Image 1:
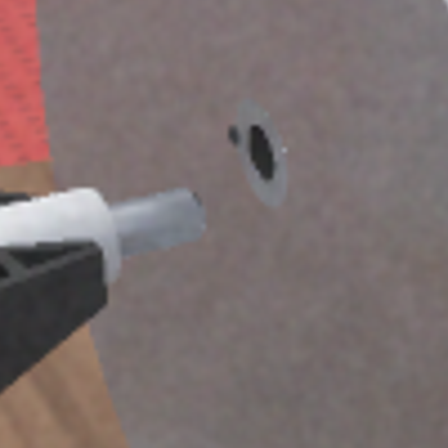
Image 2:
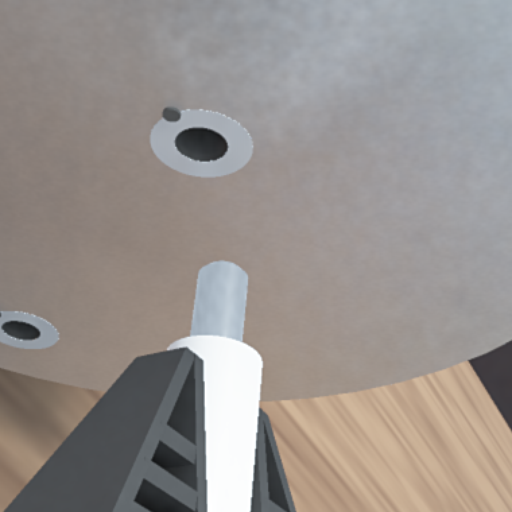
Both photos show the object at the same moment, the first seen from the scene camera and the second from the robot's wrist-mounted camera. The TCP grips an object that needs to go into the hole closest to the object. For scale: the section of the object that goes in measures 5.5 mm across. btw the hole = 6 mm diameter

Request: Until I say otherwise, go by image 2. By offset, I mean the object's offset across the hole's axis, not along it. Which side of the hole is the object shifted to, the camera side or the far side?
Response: The far side, 7.2 mm.

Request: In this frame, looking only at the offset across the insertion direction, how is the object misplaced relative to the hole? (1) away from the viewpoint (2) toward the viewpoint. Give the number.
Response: 1

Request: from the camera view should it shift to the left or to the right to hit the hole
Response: to the left

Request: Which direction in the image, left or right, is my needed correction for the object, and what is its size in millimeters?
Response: Left, 4.3 mm

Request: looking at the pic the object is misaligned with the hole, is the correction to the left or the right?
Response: to the left
